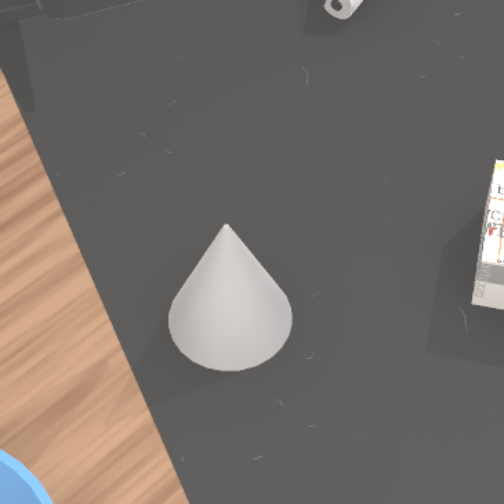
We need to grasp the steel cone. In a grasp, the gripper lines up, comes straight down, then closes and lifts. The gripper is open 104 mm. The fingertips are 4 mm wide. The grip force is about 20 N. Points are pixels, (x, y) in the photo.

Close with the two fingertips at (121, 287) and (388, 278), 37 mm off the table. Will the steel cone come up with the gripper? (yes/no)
no
